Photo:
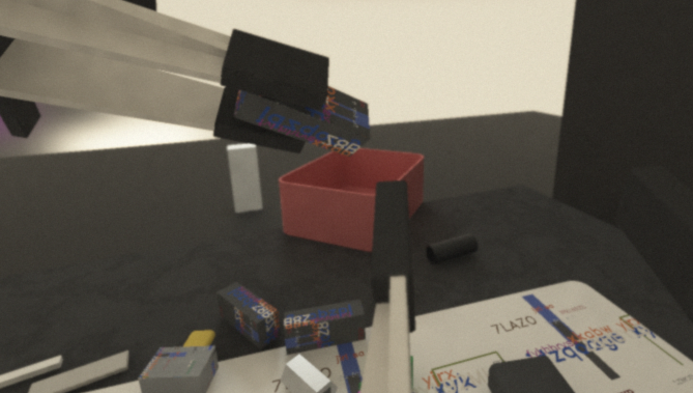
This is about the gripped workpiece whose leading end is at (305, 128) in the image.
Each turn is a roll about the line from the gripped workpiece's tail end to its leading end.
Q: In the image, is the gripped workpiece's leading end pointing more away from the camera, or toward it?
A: Toward

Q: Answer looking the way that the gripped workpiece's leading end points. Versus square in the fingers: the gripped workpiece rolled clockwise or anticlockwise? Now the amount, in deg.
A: Anticlockwise, 13°

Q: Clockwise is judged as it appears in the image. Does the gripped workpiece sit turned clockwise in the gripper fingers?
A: Yes
